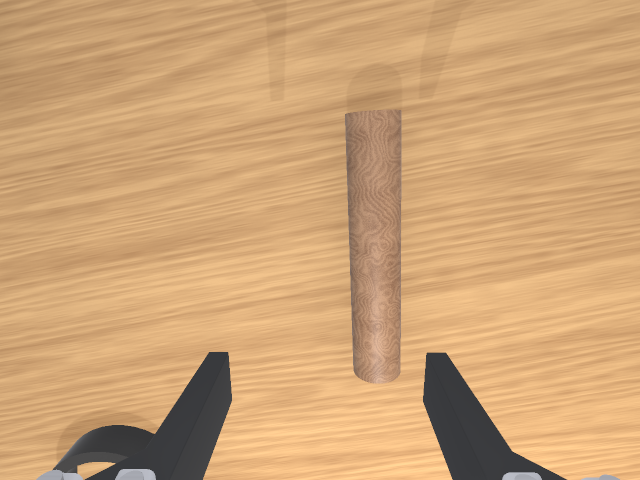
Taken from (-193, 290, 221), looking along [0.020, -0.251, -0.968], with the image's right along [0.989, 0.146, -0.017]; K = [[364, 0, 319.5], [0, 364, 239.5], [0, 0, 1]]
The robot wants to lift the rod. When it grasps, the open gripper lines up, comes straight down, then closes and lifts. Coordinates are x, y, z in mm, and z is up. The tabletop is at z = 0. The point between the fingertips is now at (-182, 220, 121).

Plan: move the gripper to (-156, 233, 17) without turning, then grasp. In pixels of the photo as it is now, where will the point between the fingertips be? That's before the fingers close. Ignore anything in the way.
(375, 254)

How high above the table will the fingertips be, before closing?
17 mm

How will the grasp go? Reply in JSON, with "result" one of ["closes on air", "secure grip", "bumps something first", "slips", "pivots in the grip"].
{"result": "secure grip"}
